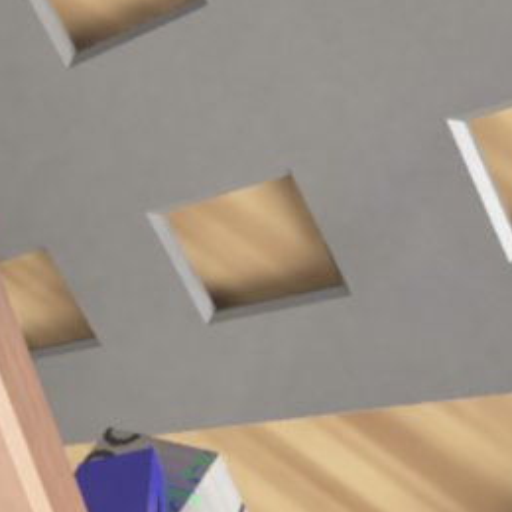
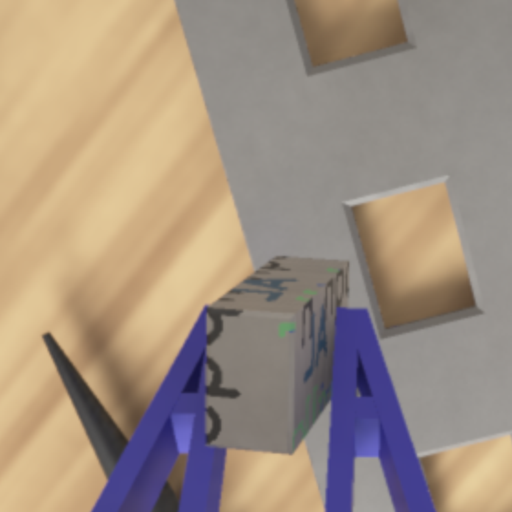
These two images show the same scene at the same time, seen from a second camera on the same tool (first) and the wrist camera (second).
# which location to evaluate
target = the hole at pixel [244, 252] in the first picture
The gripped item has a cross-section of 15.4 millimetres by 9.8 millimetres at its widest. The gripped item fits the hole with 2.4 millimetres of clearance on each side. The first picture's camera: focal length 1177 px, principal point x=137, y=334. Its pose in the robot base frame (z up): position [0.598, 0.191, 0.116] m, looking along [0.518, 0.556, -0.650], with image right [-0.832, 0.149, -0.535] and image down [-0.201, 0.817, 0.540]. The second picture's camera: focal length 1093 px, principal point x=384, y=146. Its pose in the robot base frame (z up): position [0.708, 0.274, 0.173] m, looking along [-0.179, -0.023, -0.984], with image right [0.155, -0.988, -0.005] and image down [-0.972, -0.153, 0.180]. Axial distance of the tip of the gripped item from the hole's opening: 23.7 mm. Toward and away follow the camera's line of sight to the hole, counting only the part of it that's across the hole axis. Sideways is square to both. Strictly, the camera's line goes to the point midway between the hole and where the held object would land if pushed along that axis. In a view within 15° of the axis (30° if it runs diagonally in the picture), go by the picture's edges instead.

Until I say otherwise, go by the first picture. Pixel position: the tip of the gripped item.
x=179, y=466
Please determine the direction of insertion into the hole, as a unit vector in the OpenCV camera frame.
[0.53, -0.54, 0.65]
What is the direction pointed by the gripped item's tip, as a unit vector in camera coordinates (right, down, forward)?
[0.53, -0.68, 0.51]
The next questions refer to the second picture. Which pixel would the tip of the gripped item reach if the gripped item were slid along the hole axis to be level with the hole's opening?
x=323, y=263
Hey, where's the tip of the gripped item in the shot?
x=312, y=315
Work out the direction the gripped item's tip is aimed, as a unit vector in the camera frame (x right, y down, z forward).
[0.18, -0.11, 0.98]
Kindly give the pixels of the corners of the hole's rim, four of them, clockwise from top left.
x=350, y=207, x=444, y=183, x=477, y=308, x=385, y=331
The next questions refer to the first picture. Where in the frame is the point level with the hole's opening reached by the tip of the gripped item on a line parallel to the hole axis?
x=276, y=349
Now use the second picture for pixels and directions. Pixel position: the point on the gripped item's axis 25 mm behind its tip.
x=255, y=375
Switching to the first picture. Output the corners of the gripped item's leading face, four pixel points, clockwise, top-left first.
x=115, y=428, x=219, y=452, x=245, y=506, x=143, y=479
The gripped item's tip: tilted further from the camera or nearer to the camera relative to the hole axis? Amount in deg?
Nearer, 10 degrees
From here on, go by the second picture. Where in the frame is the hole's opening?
x=414, y=258
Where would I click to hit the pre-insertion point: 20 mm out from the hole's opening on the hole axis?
x=417, y=300
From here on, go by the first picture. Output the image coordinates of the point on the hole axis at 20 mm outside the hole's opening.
x=156, y=343
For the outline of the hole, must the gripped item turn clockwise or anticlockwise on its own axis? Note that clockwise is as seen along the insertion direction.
Anticlockwise
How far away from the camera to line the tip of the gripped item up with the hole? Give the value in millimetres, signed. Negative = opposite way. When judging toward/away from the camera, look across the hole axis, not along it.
-9
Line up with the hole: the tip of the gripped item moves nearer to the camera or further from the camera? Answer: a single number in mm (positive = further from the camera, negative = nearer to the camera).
-9
